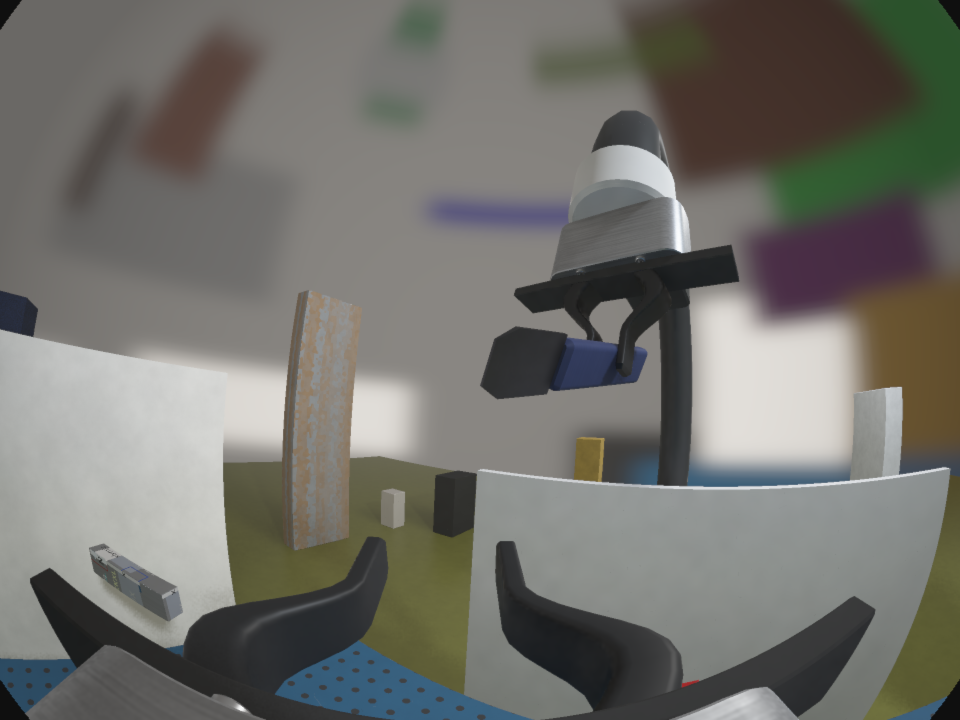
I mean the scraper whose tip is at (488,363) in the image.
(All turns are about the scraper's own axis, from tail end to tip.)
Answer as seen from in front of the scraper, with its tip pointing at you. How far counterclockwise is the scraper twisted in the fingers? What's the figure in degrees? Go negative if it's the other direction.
-25

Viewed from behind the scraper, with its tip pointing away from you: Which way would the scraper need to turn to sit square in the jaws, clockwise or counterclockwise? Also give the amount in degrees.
Clockwise, 25 deg

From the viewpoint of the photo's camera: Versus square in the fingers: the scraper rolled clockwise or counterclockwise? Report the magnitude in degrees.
Clockwise, 25 deg

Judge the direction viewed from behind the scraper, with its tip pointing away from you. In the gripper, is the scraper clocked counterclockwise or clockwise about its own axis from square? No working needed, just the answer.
Counterclockwise
